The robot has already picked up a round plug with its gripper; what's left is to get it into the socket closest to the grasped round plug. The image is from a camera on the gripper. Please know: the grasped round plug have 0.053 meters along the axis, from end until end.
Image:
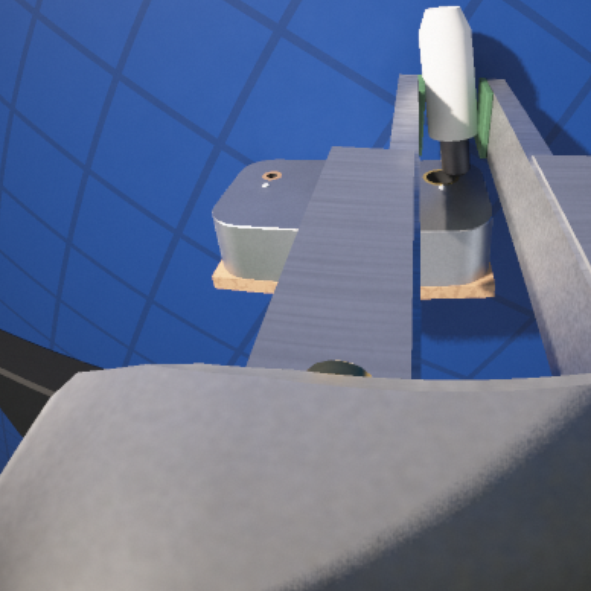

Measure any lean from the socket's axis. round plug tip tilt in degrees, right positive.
5.4

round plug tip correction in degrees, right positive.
-5.4

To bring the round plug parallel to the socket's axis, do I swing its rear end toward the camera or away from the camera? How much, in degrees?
toward, 1.1 deg

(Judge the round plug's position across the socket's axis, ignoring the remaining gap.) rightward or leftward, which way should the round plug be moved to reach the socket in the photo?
leftward

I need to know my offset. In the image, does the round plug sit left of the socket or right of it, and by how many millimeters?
Right of it, 5.0 mm

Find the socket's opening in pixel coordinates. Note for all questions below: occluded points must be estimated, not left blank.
[441, 177]

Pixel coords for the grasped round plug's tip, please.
[456, 172]

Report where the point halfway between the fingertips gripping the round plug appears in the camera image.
[449, 106]

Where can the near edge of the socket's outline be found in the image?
[440, 183]

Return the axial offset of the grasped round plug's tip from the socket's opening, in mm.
1.4 mm

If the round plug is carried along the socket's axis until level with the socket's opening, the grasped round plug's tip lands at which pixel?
[456, 176]
